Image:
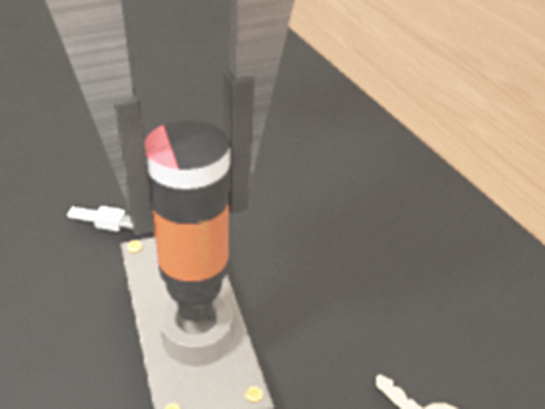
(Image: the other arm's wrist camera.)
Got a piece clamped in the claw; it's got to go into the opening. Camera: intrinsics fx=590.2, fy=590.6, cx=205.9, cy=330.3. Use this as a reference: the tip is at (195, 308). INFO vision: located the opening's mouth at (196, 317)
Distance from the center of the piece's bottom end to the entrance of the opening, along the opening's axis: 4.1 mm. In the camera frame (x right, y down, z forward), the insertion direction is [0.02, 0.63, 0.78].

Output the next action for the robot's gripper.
It's lined up and straight, so push it straight in.
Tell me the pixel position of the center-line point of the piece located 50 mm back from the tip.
(189, 195)
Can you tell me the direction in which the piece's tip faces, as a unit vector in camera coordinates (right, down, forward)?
[0.02, 0.62, 0.78]
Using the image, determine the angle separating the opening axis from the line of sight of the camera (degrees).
40 degrees
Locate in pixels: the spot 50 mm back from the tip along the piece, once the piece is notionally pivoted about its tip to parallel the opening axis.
(189, 195)
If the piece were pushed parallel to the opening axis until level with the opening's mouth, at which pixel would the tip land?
(195, 316)
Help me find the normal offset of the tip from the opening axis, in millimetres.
0.4 mm
